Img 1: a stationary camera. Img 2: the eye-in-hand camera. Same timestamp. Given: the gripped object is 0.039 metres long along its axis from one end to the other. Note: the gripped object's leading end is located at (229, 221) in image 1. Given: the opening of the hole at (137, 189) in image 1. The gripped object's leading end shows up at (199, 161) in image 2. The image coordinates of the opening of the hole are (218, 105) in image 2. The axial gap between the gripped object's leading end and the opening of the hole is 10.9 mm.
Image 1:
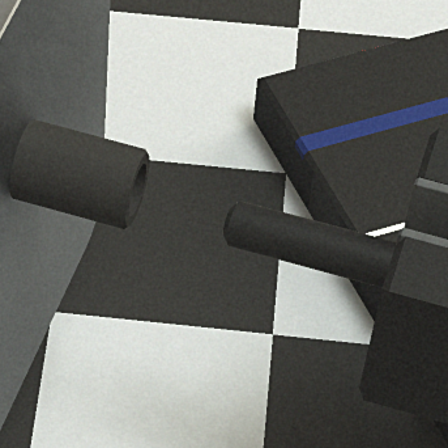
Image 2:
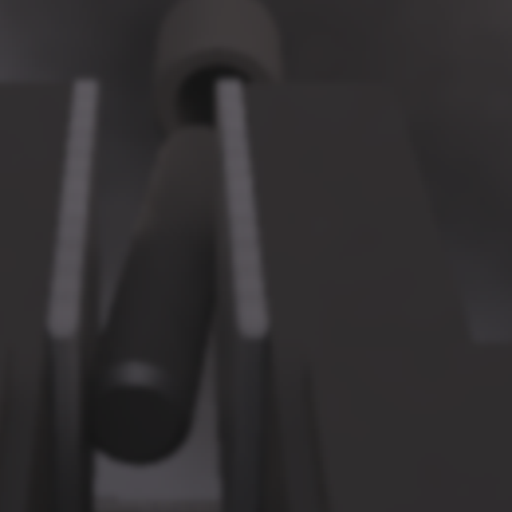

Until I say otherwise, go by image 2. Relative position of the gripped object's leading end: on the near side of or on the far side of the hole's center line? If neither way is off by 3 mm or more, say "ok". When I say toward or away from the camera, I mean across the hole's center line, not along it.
ok
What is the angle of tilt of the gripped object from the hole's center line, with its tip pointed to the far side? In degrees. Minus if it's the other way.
4
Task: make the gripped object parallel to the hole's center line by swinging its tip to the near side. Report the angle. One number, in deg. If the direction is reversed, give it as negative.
4
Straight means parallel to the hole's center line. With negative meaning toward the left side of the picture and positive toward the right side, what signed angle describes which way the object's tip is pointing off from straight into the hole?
+3°
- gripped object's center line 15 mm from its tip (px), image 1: (361, 257)
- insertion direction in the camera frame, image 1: [-0.94, -0.26, 0.23]
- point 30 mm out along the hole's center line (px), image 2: (215, 291)
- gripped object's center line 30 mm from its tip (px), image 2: (154, 343)
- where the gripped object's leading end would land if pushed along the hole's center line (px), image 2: (201, 103)
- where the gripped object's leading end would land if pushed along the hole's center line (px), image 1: (134, 196)
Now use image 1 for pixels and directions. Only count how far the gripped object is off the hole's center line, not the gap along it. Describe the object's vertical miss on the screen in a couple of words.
Too far down
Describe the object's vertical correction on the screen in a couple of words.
Move it up
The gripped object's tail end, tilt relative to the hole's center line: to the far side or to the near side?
near side
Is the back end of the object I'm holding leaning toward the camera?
Yes.
